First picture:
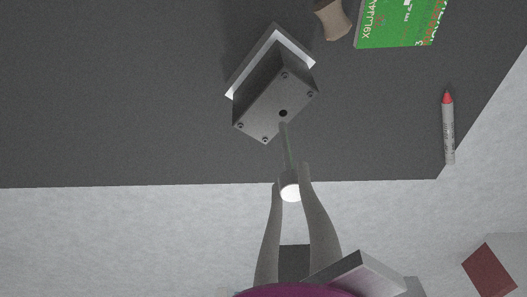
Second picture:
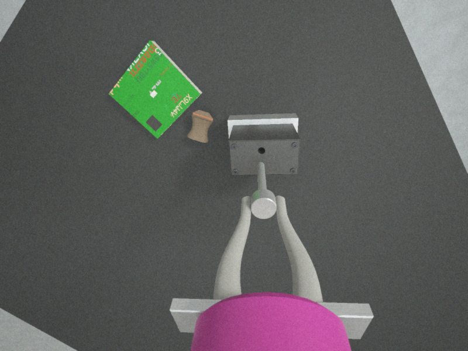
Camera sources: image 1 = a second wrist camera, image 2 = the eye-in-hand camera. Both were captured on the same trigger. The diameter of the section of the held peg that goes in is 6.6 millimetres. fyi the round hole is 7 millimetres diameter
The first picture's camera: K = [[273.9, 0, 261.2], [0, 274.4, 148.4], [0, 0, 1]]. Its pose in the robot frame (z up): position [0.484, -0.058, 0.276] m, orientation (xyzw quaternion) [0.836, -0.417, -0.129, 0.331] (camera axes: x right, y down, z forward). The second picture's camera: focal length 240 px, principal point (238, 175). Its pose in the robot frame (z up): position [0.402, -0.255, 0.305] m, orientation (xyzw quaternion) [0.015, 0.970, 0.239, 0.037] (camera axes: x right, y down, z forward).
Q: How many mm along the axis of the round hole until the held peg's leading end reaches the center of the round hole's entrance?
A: 21.8 mm
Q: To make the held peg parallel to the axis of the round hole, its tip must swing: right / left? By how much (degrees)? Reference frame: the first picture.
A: 0.8° left
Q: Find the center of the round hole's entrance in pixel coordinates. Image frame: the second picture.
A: (261, 150)
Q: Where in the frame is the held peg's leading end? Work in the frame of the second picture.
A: (260, 165)
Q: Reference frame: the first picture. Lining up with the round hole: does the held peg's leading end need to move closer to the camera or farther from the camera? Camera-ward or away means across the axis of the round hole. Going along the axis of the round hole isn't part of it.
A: farther
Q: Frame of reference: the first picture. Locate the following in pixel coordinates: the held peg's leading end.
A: (282, 124)
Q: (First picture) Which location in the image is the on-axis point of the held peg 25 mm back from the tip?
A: (285, 145)
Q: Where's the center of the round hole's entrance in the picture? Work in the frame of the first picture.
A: (283, 113)
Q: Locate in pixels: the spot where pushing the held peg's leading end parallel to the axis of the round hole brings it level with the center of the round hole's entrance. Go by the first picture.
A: (279, 109)
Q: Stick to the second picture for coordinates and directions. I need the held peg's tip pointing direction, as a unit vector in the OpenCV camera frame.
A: [0.05, -0.47, 0.88]
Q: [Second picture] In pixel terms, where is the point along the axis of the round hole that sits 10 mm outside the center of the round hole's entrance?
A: (261, 154)
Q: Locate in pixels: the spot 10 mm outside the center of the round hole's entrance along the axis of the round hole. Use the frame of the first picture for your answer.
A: (284, 120)
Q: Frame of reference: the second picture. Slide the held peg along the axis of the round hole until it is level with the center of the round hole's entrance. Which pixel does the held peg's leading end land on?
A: (260, 156)
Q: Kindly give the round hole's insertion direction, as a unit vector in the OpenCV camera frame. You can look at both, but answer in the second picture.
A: [0.06, -0.47, 0.88]
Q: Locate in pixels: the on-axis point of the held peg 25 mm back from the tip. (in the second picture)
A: (261, 178)
